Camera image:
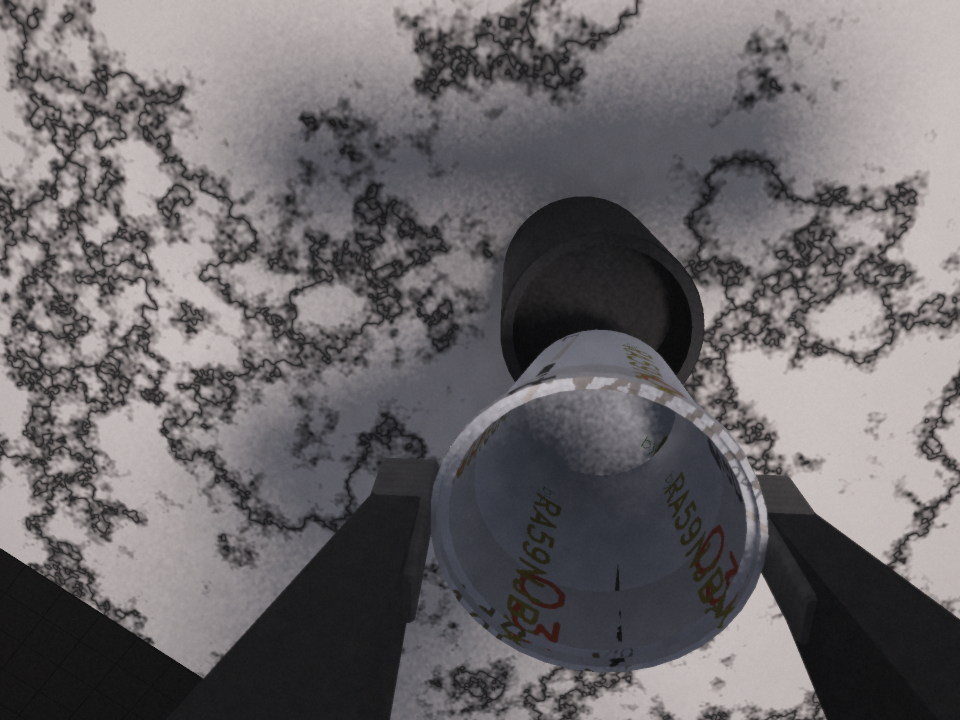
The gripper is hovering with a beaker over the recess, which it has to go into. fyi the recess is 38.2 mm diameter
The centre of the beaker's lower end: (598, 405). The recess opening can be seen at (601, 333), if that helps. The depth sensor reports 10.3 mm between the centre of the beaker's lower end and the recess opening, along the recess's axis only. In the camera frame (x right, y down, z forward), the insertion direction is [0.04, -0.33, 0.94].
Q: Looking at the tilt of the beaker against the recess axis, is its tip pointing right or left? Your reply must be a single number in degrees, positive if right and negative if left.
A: 6.4
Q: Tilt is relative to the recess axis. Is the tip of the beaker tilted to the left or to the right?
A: The tip is tilted to the right.
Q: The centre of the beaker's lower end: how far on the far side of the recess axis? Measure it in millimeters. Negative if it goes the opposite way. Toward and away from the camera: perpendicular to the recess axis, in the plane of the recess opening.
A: 11.4
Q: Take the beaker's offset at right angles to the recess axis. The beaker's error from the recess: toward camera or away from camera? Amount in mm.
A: Away from camera, 11.4 mm.
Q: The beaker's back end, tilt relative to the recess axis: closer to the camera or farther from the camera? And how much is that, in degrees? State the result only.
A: Closer, 3.2°
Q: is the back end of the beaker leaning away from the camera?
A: no
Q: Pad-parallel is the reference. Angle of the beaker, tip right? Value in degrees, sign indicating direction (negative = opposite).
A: 7.1
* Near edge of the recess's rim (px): (576, 249)
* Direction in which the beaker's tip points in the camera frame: [0.16, -0.31, 0.94]
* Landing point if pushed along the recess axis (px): (594, 387)
